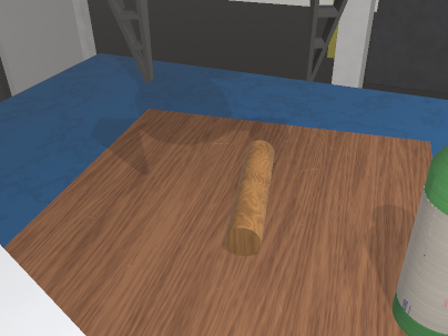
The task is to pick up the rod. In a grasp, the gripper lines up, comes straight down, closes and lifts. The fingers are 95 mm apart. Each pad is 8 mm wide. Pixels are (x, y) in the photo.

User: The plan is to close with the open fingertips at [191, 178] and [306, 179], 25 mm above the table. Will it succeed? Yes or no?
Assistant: No
